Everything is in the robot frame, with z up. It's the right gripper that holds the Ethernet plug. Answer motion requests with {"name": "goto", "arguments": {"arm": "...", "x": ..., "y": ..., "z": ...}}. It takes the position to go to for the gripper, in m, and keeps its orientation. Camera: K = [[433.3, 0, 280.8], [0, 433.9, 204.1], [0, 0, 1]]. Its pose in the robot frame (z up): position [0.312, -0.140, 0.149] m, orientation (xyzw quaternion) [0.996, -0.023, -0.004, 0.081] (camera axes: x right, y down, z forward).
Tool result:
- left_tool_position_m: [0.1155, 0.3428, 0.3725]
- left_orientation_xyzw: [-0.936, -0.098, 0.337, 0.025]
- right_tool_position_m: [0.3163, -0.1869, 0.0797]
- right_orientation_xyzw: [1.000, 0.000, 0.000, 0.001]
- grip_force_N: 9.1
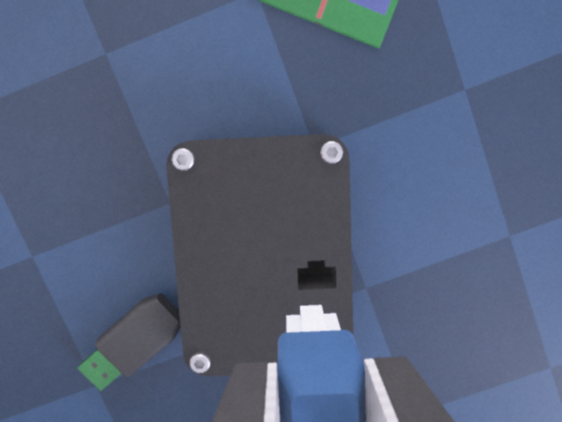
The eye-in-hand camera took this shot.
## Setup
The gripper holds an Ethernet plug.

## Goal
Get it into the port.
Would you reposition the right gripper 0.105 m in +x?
{"name": "goto", "arguments": {"arm": "right", "x": 0.4213, "y": -0.1869, "z": 0.0797}}
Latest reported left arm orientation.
[-0.936, -0.098, 0.337, 0.025]
